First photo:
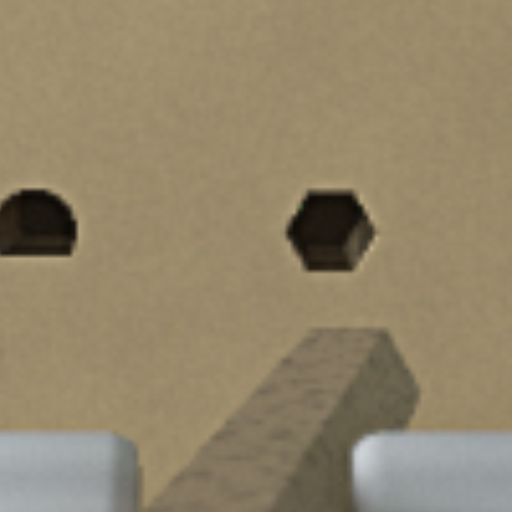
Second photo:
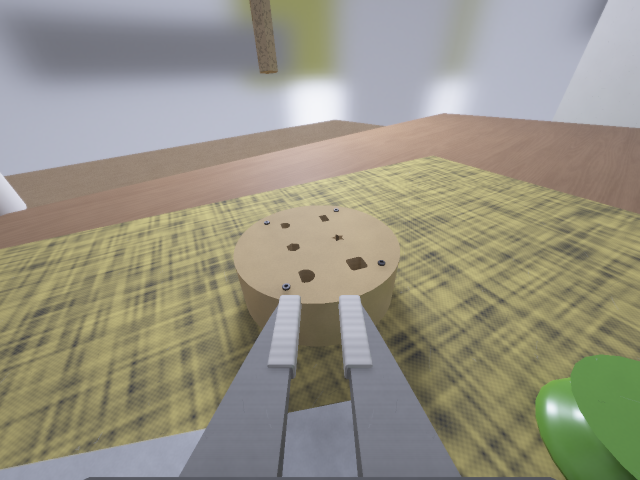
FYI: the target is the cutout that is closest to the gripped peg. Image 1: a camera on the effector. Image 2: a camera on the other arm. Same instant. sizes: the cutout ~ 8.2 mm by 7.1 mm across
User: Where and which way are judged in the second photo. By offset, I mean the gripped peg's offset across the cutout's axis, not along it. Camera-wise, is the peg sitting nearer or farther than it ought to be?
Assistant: farther
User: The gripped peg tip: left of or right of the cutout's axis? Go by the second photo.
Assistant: Left
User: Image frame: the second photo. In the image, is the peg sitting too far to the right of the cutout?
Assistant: No
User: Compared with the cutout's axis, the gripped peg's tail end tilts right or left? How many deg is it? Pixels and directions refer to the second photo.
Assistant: 1° left
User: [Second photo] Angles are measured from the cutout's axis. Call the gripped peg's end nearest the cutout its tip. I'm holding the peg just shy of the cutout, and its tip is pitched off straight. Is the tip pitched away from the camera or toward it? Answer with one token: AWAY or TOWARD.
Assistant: TOWARD
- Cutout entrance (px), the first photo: (331, 232)
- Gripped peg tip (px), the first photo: (349, 390)
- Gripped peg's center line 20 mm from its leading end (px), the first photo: (310, 451)
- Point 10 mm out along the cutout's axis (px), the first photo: (335, 241)
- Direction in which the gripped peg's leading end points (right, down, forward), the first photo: [0.13, 0.07, 0.99]
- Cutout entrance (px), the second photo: (293, 247)
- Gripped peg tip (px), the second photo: (268, 72)
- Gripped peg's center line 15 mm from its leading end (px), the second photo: (262, 23)
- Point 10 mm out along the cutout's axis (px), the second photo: (291, 232)
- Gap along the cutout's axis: 85.2 mm
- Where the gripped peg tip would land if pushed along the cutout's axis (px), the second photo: (289, 245)
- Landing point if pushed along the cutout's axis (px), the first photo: (308, 252)
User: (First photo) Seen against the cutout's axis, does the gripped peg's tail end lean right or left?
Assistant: Left
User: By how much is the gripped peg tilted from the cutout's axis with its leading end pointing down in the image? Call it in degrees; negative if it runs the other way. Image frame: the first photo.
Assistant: 0
